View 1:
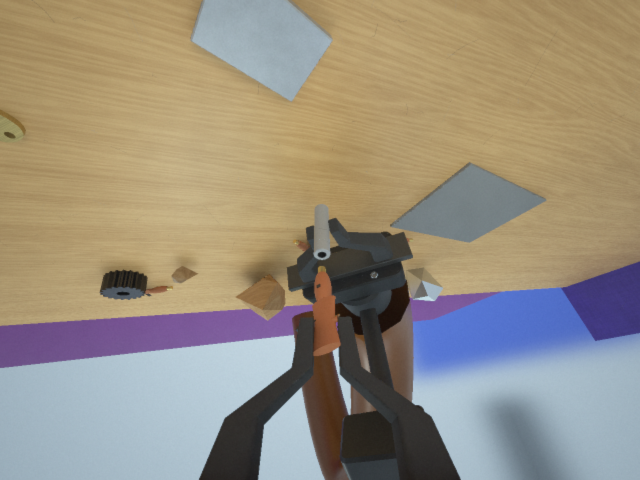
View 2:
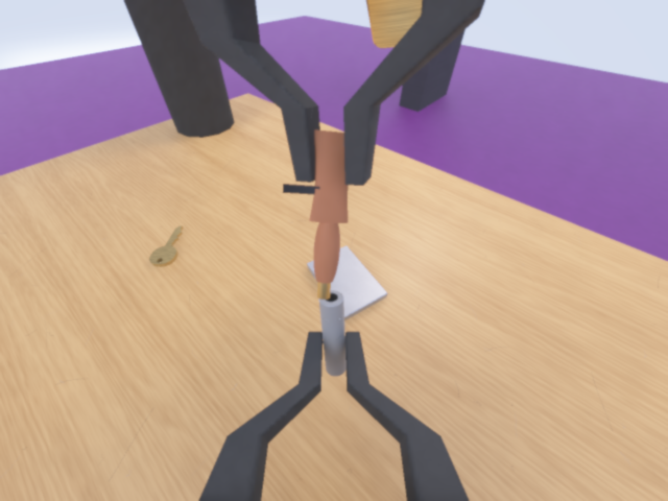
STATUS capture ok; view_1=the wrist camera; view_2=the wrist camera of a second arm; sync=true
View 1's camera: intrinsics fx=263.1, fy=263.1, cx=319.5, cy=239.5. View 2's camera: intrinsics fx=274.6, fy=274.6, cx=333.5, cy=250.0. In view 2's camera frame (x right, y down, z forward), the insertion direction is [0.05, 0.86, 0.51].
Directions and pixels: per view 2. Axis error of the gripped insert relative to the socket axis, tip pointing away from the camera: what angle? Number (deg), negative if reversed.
-13

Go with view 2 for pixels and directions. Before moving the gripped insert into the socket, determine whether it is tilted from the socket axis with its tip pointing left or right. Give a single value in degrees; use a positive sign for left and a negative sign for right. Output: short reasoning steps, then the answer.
Tip at x=323, y=296
30 mm back along its center line: x=330, y=200
If it were straight, that would be at x=315, y=206
The difference has a component of 15.3 px right
At about 3.7 px/mm, that's 15.3 / 3.7 = 4.1 mm
Its back end leans asin(4.1 / 30) = 8° that way, so its tip points left
Final answer: 8

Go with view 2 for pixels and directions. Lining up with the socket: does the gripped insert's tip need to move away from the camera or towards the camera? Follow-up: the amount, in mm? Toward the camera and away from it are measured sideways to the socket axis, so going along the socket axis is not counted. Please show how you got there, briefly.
View 2: tip at x=323, y=296, socket at x=331, y=297
View 1: tip at x=321, y=268, socket at x=322, y=254
Let g be the gap along the axis, d the offset away from view 2's camera, and s the offset to the right in view 2
s ≈ -2.5 mm
In view 2 it looks 0.3 mm out along the axis: 0.76 g + 0.65 d + 0.01 s = 0.3
In view 1 it looks 7.1 mm out along the axis: 0.75 g - 0.6 d - 0.28 s = 7.1
Solving: g = 4.6 mm, d = -4.9 mm
Final answer: Away, 4.9 mm
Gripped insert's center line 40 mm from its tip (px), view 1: x=325, y=331
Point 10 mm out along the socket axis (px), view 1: x=322, y=270
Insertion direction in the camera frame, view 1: [0.00, -0.71, 0.71]
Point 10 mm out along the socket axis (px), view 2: x=329, y=273
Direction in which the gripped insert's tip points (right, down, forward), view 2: [-0.08, 0.95, 0.29]
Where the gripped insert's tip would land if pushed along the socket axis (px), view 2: x=324, y=307
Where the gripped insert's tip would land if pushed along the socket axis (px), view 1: x=321, y=261
